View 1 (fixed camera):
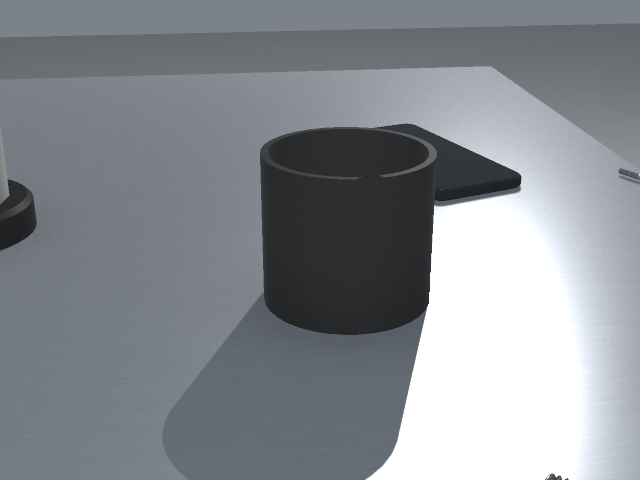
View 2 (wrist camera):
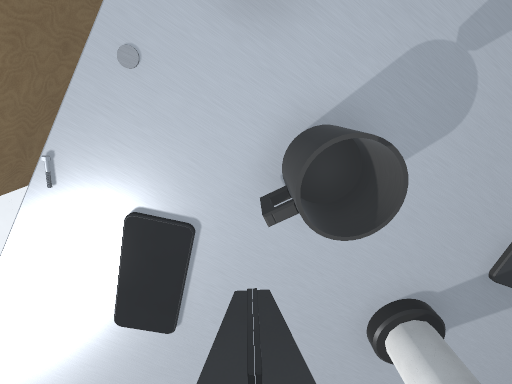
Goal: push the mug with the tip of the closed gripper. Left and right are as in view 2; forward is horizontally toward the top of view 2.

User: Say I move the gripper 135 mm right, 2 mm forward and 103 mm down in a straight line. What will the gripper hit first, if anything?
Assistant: The mug
